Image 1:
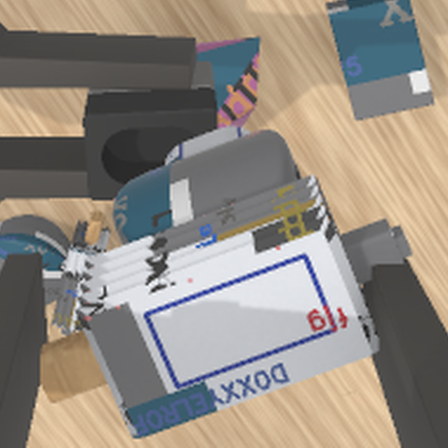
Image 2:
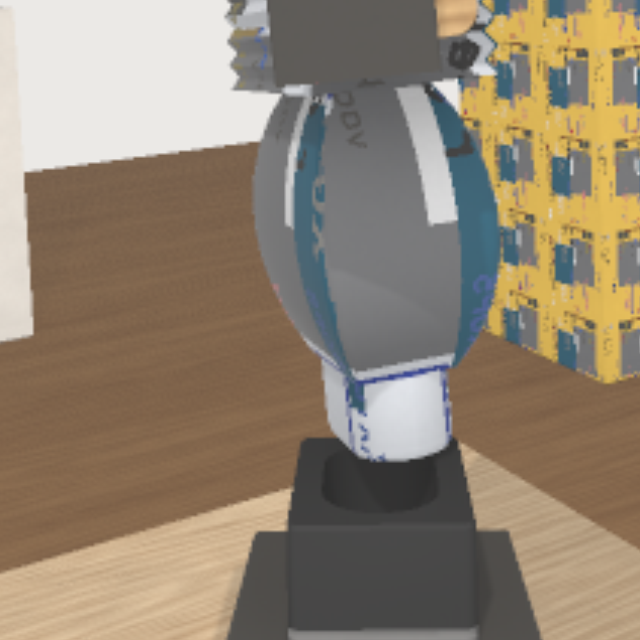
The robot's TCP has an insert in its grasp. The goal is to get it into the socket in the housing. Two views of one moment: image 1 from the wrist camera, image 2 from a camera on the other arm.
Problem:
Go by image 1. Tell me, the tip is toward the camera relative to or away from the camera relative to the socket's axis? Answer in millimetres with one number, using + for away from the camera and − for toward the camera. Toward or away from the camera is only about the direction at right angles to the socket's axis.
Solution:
1
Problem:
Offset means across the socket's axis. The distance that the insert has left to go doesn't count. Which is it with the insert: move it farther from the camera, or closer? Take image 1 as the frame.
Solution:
Move it closer to the camera, 1 mm.
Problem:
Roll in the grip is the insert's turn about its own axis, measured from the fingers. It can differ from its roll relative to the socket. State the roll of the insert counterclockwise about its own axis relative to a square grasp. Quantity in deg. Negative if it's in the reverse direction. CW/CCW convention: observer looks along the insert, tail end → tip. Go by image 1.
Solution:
19
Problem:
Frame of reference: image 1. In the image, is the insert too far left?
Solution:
No
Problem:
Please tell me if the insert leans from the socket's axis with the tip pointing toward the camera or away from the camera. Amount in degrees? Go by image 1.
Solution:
Away, 5 deg
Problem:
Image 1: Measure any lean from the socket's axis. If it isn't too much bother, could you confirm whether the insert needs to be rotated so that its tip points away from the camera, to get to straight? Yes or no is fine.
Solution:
No
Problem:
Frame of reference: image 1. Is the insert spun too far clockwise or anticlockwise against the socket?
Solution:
anticlockwise
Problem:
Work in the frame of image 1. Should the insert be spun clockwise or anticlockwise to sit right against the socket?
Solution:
clockwise
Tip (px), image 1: (213,160)
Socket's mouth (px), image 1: (152,156)
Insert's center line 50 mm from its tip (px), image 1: (227,315)
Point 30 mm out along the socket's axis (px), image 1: (150,249)
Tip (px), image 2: (389,433)
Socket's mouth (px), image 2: (380,476)
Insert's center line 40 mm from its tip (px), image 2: (354,90)
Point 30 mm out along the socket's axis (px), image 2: (374,194)
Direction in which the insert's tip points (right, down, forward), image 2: [0.10, 0.99, -0.01]
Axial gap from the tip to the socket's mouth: 1 mm
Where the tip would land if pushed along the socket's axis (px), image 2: (389,439)
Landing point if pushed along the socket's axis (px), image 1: (213,158)
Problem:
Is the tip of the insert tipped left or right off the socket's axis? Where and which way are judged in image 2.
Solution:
Right
